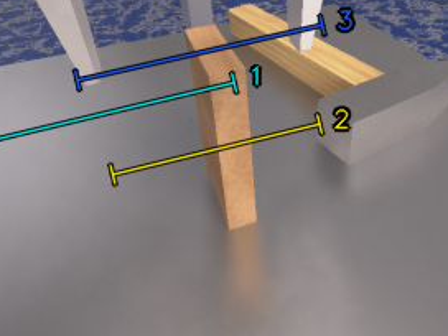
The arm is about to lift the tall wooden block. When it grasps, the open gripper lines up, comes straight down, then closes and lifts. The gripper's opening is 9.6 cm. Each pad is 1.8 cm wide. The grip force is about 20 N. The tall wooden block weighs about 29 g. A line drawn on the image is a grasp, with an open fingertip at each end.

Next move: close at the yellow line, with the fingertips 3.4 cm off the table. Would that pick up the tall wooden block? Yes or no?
Yes
